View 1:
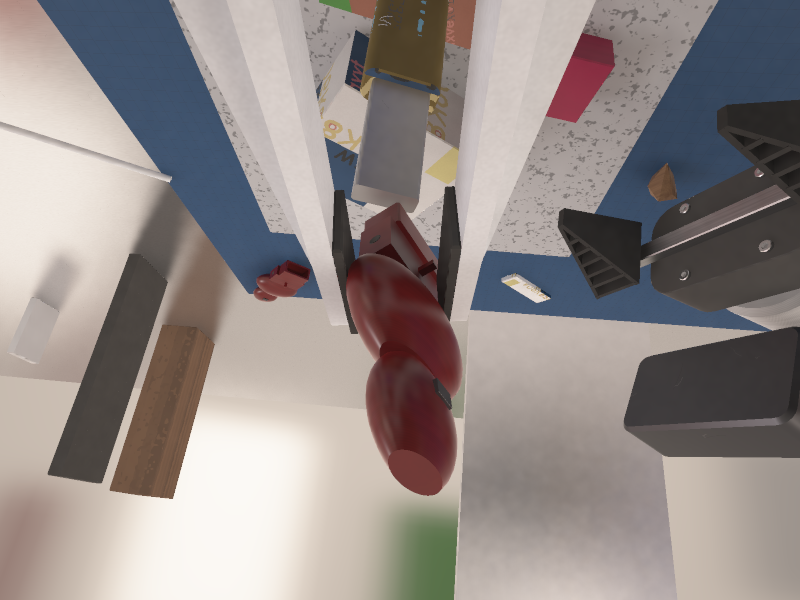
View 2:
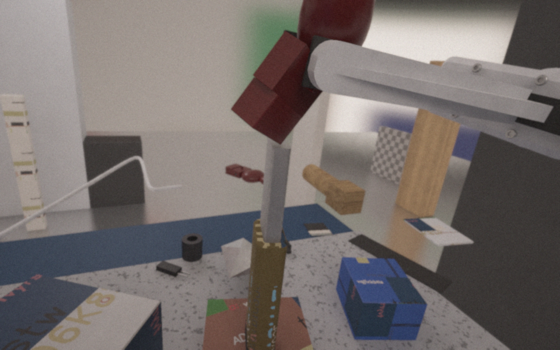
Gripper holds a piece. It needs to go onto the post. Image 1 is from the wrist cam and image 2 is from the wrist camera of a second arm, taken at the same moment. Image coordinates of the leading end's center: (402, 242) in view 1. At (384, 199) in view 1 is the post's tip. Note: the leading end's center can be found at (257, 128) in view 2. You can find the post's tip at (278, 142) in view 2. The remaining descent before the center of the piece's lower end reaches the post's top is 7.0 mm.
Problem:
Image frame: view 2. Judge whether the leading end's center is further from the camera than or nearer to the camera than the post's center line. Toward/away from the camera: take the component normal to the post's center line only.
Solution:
Nearer
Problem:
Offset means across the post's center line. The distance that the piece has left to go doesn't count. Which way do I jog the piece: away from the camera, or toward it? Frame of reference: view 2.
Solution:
away
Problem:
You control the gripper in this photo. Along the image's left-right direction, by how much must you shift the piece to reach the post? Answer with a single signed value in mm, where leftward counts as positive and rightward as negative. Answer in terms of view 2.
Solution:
-9 mm
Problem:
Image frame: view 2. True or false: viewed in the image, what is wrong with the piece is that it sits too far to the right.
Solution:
False
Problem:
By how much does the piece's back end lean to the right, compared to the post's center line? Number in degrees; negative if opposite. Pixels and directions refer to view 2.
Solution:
33
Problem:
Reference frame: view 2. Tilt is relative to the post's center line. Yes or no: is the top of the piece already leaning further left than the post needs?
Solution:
no
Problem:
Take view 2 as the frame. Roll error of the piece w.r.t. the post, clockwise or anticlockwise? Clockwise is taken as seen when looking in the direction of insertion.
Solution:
Clockwise
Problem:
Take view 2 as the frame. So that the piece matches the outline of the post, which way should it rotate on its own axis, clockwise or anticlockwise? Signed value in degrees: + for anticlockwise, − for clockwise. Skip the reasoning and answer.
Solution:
42
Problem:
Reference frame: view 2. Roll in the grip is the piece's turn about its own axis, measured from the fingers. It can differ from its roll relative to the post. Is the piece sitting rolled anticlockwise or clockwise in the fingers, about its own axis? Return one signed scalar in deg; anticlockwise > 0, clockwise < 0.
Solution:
30
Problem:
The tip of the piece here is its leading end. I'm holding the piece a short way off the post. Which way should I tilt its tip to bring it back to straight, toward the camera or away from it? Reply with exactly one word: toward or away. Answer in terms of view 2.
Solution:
away
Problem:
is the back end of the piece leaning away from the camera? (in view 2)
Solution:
yes
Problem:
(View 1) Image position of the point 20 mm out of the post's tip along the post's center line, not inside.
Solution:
(376, 257)
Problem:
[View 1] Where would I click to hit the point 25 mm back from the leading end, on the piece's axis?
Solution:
(404, 283)
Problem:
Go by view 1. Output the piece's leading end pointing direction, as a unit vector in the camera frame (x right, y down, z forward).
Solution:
[-0.02, -0.55, 0.84]
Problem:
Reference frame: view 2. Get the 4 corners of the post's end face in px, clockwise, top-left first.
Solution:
(267, 136), (283, 137), (291, 148), (272, 147)
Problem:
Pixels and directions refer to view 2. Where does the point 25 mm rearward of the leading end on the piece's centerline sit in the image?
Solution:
(298, 74)
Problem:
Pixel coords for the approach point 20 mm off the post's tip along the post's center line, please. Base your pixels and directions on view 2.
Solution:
(283, 93)
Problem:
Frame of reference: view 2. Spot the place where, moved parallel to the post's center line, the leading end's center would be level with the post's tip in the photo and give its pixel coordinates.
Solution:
(256, 146)
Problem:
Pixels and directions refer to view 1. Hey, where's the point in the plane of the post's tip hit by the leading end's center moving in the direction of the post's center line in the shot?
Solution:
(404, 224)
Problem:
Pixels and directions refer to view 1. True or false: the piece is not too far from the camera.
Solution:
False
